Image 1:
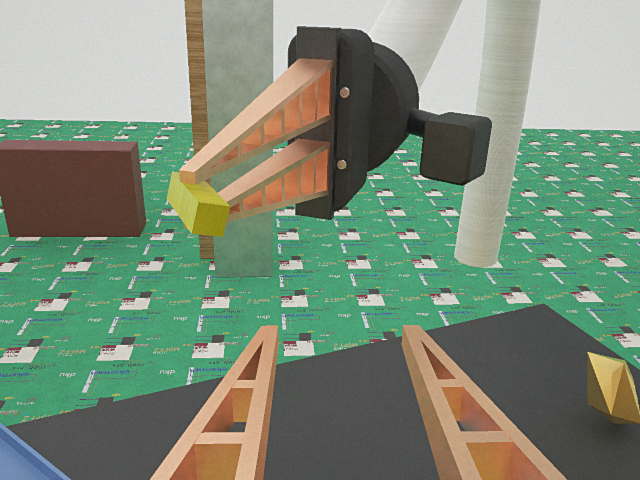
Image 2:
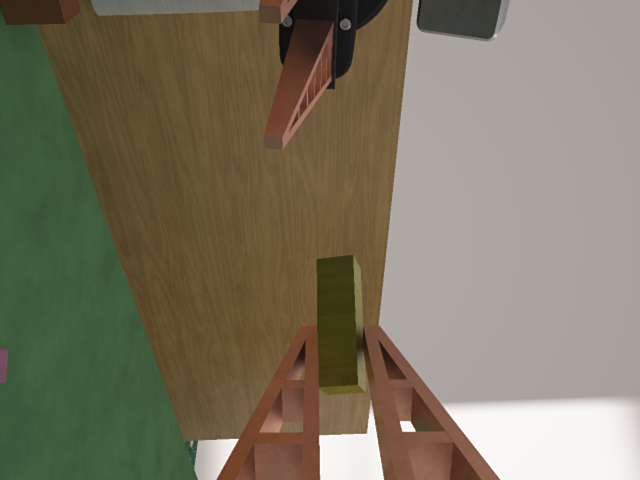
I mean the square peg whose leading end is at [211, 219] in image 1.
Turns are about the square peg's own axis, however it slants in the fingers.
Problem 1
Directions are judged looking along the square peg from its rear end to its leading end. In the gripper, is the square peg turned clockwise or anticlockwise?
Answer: anticlockwise

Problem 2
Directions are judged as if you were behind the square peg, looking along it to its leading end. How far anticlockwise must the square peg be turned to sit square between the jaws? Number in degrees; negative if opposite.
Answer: -16

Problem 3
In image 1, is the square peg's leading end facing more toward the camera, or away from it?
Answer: toward

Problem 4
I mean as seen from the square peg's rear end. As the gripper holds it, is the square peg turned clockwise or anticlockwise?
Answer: anticlockwise

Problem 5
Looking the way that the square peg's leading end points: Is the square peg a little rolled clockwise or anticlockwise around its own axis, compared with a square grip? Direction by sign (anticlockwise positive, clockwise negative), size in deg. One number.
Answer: 16
